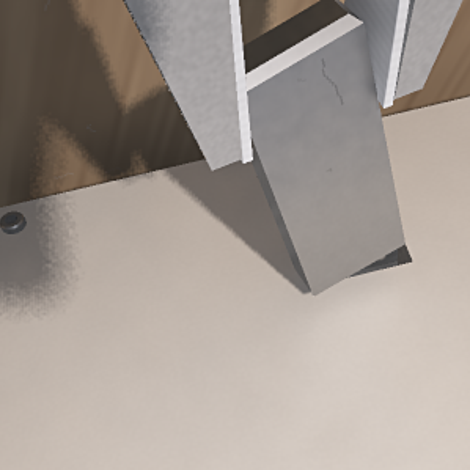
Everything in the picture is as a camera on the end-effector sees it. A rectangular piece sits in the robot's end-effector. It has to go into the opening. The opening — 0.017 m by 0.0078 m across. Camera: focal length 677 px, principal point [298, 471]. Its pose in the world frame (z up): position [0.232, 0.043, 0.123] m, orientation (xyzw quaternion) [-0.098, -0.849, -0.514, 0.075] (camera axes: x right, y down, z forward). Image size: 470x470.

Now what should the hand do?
Swing the rectangular piece's rear end 11° right, pivoting on its tip. Turn it 12° clockwise, as seen from its rear end. Shift the rectangular piece 1.0 mm right and 3.3 mm to the far side. Then guide it straight in.
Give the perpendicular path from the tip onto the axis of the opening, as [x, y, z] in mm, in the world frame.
[-1.8, 0.0, -3.0]
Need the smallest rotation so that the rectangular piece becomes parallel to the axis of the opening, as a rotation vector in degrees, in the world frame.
[-2, 0, -11]
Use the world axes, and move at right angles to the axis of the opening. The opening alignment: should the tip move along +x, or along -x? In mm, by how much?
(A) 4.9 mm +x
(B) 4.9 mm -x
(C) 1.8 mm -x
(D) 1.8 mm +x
C
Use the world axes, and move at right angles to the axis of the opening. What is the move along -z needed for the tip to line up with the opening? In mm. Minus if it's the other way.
3.0
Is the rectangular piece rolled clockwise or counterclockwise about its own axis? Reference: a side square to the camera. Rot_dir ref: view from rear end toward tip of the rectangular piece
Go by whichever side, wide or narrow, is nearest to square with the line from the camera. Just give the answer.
counterclockwise
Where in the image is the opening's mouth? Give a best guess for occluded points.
[356, 257]
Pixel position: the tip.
[350, 261]
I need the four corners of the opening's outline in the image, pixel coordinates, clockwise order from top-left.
[301, 252], [398, 228], [413, 261], [312, 286]
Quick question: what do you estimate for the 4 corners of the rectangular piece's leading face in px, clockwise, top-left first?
[305, 274], [381, 229], [396, 248], [318, 293]
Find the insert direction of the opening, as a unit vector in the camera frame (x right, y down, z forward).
[0.09, 0.45, 0.89]
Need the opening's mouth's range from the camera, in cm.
11.8 cm
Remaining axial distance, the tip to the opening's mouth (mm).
2.5 mm
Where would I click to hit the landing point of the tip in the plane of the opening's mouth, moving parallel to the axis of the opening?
[350, 272]
